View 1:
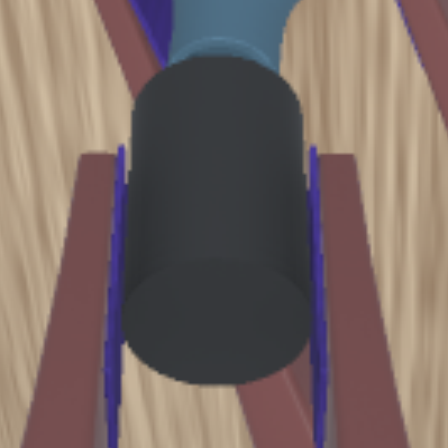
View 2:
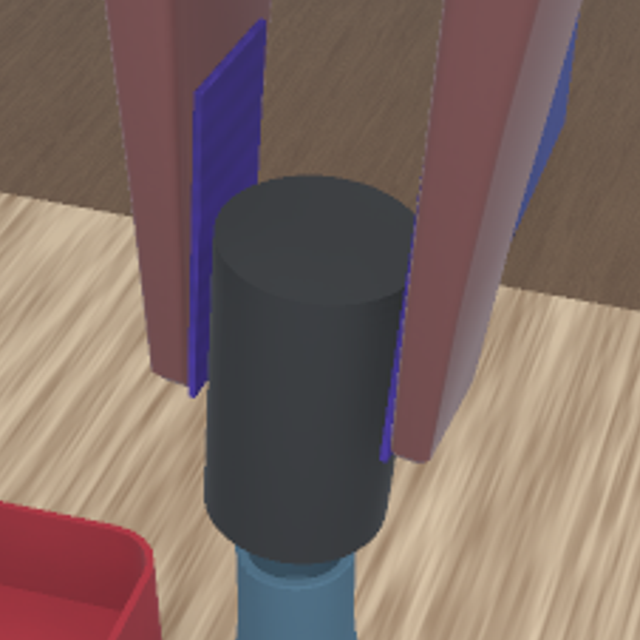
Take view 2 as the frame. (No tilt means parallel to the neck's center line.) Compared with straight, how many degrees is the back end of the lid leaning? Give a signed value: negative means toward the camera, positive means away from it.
-1.8°

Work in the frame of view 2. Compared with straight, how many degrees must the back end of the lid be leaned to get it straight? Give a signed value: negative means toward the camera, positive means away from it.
+1.8°

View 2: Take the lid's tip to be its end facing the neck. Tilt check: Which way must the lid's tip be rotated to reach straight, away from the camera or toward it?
The tip must be rotated 1.8° toward the camera.

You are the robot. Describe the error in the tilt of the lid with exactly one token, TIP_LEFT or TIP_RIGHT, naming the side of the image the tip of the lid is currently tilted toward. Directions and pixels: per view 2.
TIP_LEFT
